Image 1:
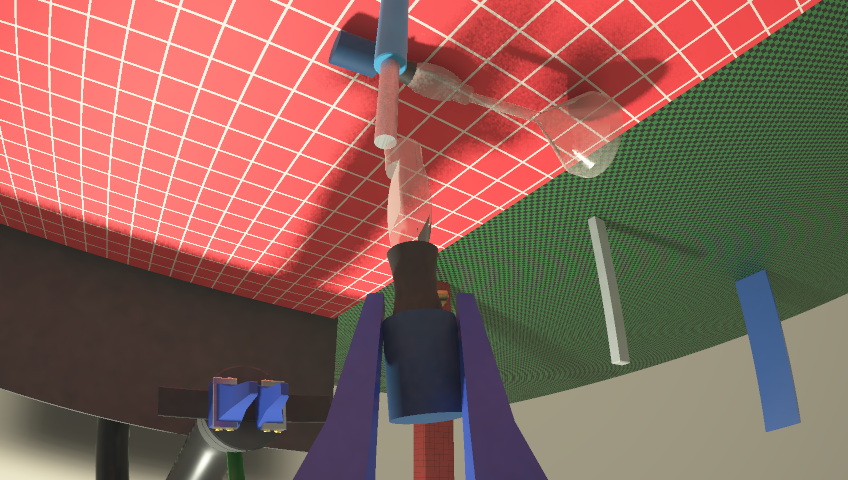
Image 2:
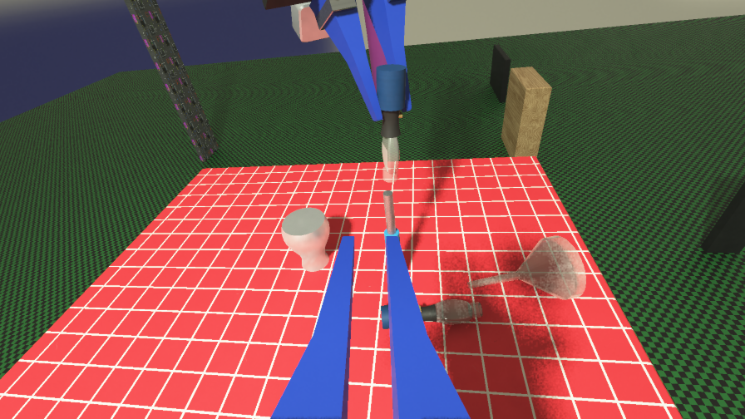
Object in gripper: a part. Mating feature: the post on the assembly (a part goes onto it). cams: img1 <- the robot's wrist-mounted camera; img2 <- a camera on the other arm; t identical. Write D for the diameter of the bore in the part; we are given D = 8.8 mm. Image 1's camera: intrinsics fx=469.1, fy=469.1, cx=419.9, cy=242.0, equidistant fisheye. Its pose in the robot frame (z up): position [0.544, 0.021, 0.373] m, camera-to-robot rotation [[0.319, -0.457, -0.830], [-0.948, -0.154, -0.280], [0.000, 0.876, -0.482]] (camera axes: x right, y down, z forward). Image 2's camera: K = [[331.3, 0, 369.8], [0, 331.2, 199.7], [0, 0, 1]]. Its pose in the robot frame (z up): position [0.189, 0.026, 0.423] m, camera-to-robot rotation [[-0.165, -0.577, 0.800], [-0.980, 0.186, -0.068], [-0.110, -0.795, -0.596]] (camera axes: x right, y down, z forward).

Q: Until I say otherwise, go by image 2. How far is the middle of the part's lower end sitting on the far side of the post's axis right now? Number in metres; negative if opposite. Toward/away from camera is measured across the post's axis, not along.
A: 0.0085

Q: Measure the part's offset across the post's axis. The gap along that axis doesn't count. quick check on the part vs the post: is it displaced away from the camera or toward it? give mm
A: away from the camera, 8.5 mm

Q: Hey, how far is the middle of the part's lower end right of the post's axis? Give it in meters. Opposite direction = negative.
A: 0.0032

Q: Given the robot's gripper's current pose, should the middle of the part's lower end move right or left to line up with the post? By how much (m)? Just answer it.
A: 0.0032 m left

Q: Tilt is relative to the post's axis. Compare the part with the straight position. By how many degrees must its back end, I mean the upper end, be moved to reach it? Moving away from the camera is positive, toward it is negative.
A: -2.4°

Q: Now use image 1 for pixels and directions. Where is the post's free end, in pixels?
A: [385, 142]

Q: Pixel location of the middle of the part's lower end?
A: [402, 149]

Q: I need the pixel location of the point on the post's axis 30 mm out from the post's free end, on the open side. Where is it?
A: [381, 209]

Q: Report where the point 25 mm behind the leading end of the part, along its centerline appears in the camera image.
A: [408, 208]

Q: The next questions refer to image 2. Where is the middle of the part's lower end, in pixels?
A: [390, 178]

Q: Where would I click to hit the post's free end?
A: [387, 193]

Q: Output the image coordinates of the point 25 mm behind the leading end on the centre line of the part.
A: [390, 152]

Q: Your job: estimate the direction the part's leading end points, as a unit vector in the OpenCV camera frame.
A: [0.03, 0.82, 0.57]

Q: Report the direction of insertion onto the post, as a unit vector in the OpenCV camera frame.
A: [0.11, 0.80, 0.60]

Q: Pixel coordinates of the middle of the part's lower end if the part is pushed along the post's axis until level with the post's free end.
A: [391, 187]

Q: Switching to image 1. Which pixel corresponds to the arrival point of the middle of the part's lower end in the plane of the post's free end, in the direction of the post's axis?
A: [403, 131]
